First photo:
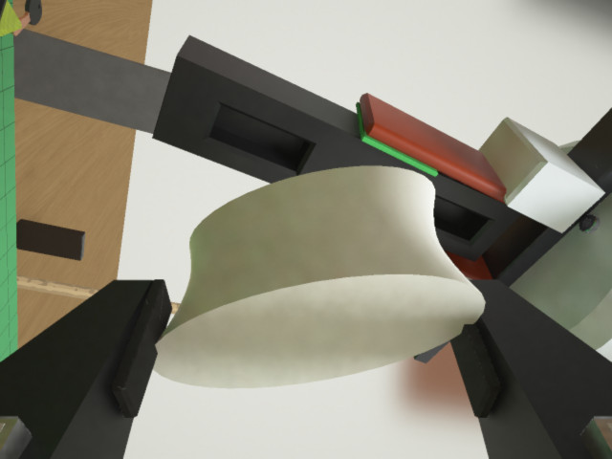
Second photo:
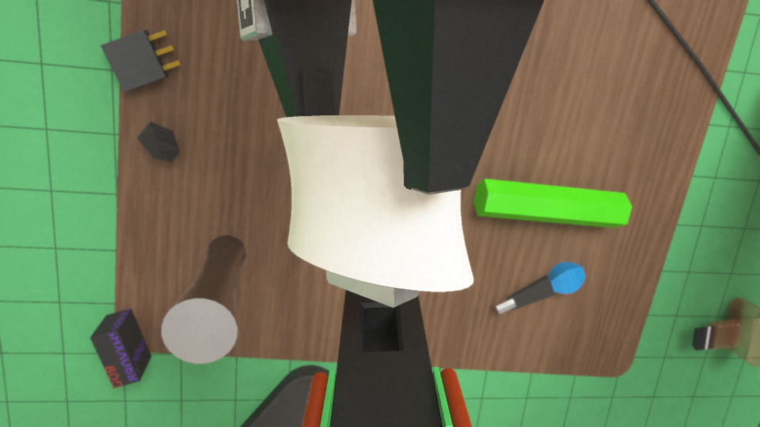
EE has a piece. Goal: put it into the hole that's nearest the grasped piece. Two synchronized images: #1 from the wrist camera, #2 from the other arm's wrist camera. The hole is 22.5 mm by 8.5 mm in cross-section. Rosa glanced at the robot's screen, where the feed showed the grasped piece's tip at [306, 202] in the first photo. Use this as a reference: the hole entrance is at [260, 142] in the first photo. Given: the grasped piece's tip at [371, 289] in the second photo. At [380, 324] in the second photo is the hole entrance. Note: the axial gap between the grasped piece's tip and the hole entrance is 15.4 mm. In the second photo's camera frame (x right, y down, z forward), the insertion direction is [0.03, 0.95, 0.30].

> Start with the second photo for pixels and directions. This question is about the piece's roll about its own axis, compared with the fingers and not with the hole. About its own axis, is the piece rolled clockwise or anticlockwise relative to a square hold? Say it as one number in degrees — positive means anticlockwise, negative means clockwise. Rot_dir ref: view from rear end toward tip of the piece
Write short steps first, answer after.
Across its tip, its midline runs from [359, 294] to [382, 285]
Square in the fingers, that would run from [356, 293] to [385, 286]
So it's rolled about 18° anticlockwise
So: 18
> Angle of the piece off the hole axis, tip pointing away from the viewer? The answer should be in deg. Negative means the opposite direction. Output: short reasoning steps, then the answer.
Tip at [371, 289]
30 mm back along its center line: [365, 152]
If it were straight, that would be at [365, 154]
The difference has a component of 1.4 px away from the viewer
At about 0.93 px/mm, that's 1.4 / 0.93 = 1.5 mm
Its rear end leans asin(1.5 / 30) = 3° that way, so its tip points toward the viewer
So: -3
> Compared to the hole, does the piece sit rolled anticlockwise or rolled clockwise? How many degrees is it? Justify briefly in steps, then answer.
Across its tip, its midline runs from [359, 294] to [382, 285]
Matched to the hole, that would run from [354, 290] to [387, 289]
So it's rolled about 44° anticlockwise
So: anticlockwise, 44 degrees
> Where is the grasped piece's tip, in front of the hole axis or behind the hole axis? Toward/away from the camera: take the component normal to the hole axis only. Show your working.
The second photo: tip at [371, 289], hole at [380, 324]
The first photo: tip at [306, 202], hole at [260, 142]
Let g be the gap along the axis, d the offset away from the second photo's camera, and s the offset to the right in the second photo
s ≈ -1.8 mm
In the second photo it looks 7.6 mm out along the axis: 0.87 g + 0.49 d = 7.6
In the first photo it looks 11.0 mm across the axis (right is positive): -0.95 d + 0.3 s = 11.0
Solving: g = 15.6 mm, d = -12.1 mm
So: in front
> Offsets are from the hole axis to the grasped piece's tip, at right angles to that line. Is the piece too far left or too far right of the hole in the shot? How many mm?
Left, 1.8 mm
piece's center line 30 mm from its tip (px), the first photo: [306, 305]
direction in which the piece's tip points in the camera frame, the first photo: [0.00, -0.61, 0.79]
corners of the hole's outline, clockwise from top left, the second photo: [363, 304], [395, 303], [399, 348], [362, 349]
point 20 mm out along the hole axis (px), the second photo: [377, 249]
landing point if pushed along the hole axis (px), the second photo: [373, 351]
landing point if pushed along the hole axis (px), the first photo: [303, 166]
